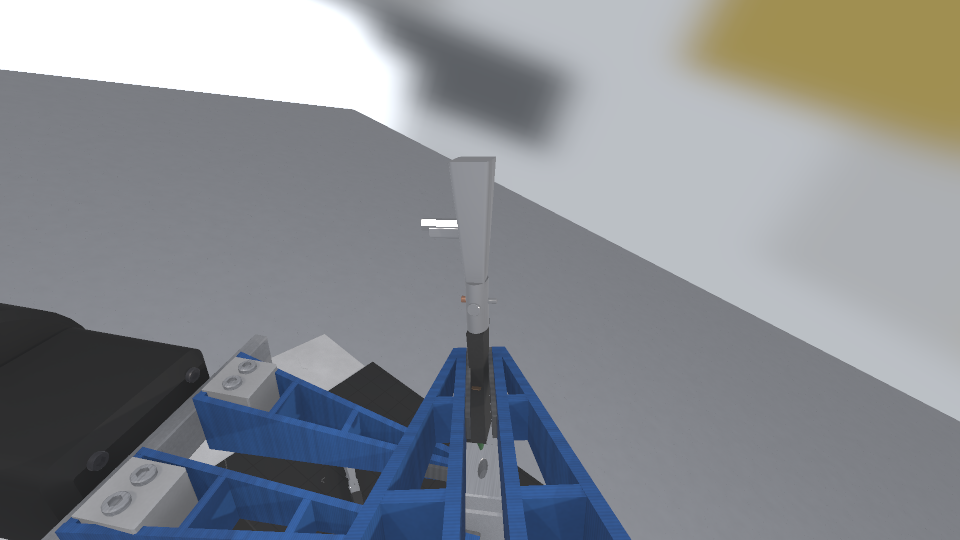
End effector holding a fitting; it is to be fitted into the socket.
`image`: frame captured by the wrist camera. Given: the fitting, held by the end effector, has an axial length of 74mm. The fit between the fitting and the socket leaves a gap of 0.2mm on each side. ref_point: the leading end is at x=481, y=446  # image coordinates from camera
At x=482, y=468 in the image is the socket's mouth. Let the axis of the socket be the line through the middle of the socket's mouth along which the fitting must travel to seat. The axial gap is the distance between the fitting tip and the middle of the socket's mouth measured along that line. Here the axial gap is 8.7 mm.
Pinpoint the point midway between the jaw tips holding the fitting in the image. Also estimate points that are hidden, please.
x=479, y=356

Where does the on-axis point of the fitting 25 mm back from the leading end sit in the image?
x=479, y=365

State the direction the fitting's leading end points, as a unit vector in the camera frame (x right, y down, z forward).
[0.02, 0.94, 0.35]

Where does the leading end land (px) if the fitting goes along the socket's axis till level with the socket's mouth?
x=483, y=468

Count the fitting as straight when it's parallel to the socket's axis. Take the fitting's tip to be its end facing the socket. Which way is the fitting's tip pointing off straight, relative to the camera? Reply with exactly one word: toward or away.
toward

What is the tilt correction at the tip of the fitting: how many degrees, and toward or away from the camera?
7° away from the camera

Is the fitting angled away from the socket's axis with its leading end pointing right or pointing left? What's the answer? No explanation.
Left

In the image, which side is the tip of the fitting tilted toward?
Left

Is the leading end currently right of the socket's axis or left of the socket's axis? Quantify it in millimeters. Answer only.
0 mm

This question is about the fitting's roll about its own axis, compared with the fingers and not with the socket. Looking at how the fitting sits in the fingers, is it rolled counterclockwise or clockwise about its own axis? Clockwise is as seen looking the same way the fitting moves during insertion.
Clockwise

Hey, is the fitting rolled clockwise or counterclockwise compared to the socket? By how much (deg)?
2 deg clockwise

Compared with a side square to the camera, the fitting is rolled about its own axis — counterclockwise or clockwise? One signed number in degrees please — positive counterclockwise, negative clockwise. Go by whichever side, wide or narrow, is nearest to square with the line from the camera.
-12
